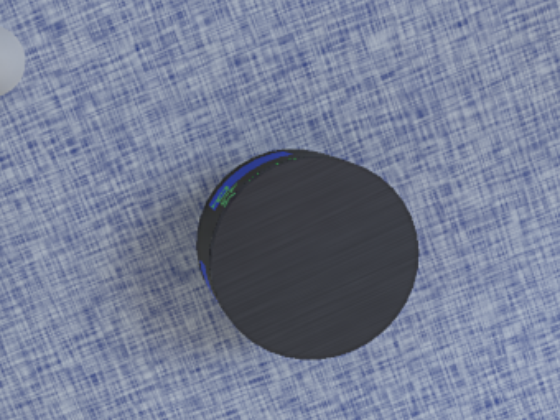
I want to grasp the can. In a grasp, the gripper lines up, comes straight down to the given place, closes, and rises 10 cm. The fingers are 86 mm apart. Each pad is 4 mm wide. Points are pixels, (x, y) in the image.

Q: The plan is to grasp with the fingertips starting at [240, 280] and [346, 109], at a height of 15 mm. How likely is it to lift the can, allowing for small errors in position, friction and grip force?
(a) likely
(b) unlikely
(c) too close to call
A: b
